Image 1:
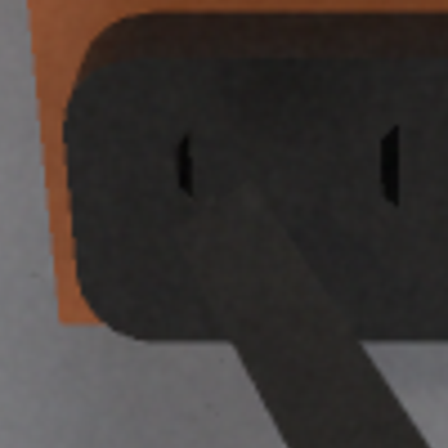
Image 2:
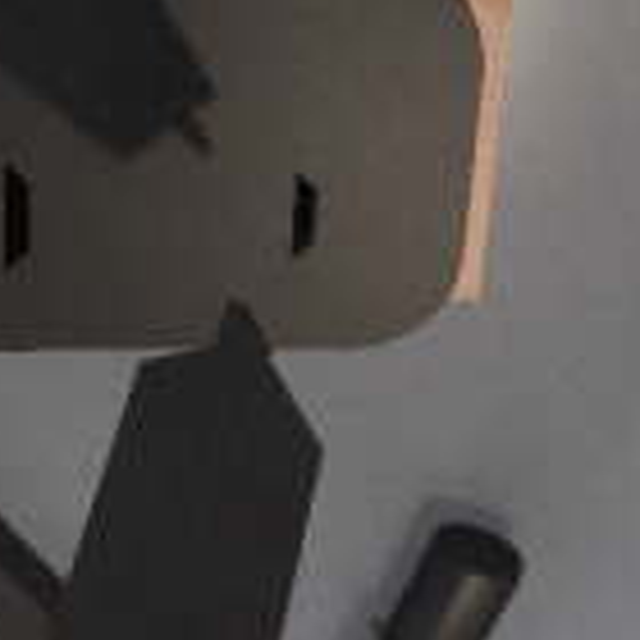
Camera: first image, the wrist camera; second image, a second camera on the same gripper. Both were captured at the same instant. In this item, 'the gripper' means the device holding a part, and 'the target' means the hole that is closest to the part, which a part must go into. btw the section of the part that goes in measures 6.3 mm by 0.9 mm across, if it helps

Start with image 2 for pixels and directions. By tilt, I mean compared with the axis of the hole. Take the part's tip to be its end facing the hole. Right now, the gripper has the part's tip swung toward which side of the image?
Right
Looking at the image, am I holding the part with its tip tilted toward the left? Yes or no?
No
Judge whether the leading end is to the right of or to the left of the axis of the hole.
Left
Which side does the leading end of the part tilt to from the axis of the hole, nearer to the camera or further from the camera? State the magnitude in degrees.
4° nearer
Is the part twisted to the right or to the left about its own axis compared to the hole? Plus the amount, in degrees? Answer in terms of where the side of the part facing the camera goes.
28° left
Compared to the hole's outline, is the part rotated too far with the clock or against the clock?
against
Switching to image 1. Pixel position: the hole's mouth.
(183, 167)
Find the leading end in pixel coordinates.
(222, 219)
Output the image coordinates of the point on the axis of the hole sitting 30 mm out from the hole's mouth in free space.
(150, 316)
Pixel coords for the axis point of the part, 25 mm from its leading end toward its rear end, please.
(281, 317)
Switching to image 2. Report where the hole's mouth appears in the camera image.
(305, 217)
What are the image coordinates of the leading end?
(253, 326)
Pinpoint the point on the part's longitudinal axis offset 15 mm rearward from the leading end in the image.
(207, 493)
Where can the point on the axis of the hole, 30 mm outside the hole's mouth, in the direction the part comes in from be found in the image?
(367, 508)
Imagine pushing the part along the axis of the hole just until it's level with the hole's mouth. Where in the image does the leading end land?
(236, 221)
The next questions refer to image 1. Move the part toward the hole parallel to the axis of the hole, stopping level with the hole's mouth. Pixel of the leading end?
(232, 164)
